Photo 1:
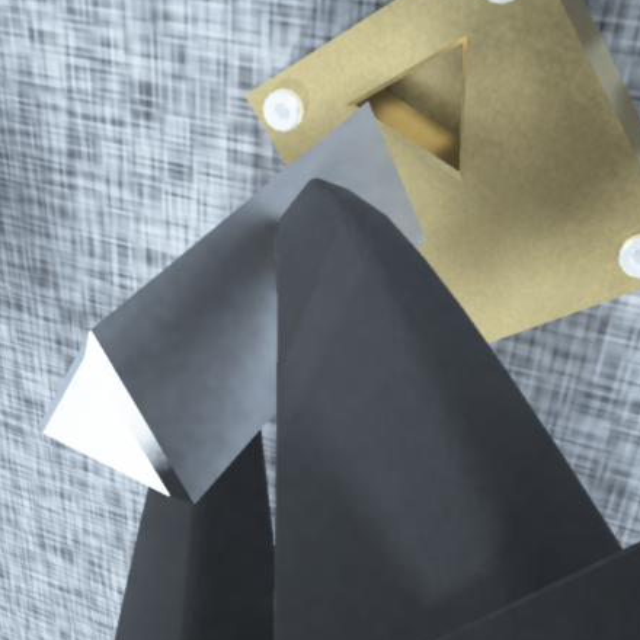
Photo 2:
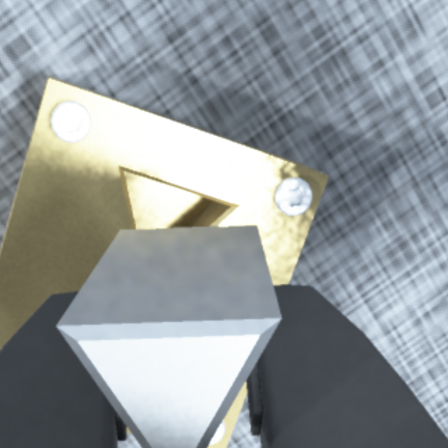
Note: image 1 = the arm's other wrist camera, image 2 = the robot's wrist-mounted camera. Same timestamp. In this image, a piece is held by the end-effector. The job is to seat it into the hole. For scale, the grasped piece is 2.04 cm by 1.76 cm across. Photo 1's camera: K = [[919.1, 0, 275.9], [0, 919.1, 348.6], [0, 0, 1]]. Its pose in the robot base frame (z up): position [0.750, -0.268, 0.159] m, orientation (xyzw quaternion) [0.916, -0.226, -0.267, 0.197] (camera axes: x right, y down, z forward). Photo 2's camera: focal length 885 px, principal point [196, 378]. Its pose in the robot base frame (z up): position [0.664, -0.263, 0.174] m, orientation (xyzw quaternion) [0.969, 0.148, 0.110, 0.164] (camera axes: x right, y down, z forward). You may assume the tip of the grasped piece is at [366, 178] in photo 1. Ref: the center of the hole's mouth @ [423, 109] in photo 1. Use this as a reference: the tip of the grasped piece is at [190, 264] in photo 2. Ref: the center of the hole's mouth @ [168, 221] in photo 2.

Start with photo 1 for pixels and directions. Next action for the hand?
Swing the piece's rear end 8° right and 7° up in the image, pivoting on its tip. Turn it 21° clockwise, as seen from its rear end. Move the piece 1.2 mm up in the image. Then push it straight in.
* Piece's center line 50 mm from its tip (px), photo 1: [140, 390]
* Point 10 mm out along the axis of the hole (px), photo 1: [405, 127]
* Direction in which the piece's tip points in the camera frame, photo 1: [0.52, -0.55, 0.65]
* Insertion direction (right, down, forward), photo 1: [0.40, -0.48, 0.78]
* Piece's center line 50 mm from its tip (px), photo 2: [174, 365]
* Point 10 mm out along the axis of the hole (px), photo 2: [176, 232]
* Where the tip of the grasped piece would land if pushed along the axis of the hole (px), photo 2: [164, 227]
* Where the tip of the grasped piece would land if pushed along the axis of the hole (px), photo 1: [425, 116]

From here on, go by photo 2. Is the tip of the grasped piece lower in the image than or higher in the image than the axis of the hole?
Lower

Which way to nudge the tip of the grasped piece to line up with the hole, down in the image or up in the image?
Up

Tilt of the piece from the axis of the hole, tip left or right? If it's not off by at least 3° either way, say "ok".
Right
